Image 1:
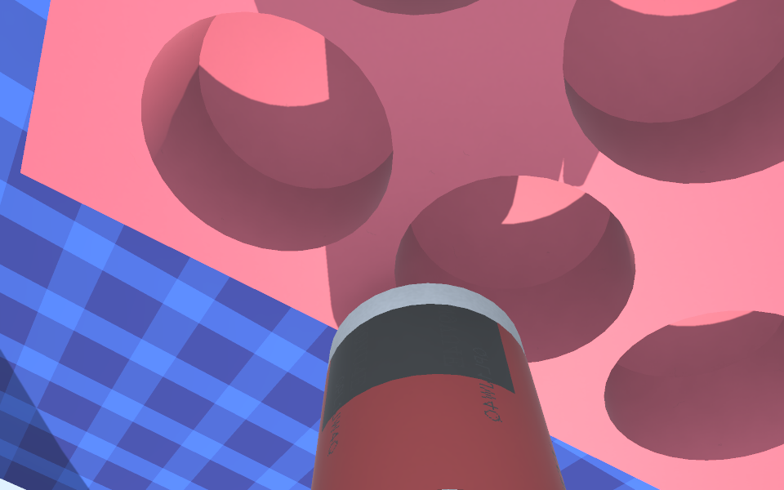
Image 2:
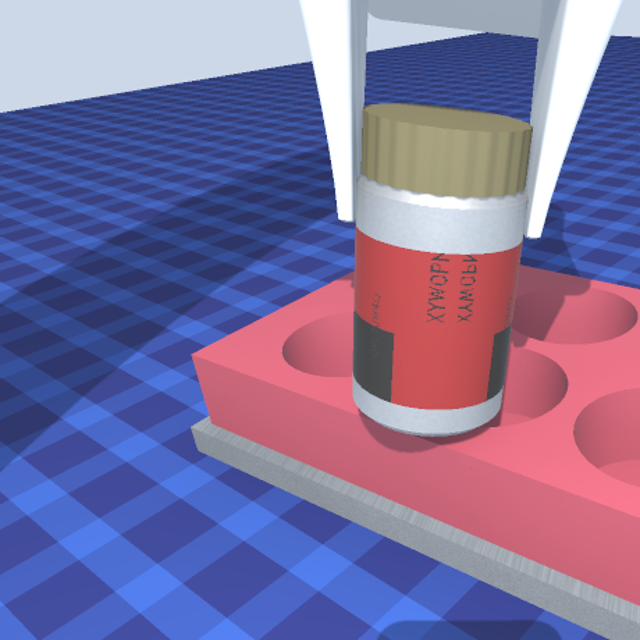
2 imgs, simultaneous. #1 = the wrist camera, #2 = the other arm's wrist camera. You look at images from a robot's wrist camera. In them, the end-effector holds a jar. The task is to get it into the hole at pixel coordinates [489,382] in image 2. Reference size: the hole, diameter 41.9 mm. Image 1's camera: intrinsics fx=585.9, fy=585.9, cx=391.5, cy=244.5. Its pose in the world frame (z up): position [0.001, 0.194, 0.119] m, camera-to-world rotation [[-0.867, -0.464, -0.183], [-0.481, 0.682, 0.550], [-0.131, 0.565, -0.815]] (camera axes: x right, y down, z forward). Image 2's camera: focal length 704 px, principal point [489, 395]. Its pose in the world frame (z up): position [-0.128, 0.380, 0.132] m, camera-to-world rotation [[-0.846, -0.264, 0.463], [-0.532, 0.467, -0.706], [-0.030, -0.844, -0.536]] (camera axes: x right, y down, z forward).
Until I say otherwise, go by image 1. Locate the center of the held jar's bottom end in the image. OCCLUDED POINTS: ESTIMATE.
[425, 356]

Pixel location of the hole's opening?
[510, 280]

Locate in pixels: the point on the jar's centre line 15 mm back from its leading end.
[429, 415]

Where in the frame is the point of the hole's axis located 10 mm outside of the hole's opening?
[513, 317]

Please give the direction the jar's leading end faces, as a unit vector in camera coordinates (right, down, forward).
[0.00, -0.50, 0.87]

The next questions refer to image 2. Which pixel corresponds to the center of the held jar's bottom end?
[427, 401]

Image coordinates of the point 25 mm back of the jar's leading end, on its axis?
[434, 306]

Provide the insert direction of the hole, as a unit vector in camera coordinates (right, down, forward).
[0.03, 0.84, 0.54]

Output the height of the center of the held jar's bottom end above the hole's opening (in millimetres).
4.4

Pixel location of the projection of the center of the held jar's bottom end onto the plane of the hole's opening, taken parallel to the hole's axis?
[428, 416]

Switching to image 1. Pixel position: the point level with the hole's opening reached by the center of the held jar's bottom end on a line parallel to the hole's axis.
[427, 340]

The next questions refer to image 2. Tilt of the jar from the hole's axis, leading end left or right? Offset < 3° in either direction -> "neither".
left

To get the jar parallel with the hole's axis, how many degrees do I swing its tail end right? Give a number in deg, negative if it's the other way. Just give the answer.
-8

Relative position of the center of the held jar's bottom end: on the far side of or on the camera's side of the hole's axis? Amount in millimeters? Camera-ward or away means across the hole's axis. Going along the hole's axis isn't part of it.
14.6 mm to the camera's side

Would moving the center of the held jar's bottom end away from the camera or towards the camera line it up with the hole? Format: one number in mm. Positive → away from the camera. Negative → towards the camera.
+14.6

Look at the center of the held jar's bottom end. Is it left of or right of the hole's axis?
left

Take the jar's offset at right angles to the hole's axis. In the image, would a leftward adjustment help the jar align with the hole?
No

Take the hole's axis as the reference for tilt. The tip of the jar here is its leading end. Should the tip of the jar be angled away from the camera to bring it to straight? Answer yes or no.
yes

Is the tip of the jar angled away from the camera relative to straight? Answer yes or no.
no
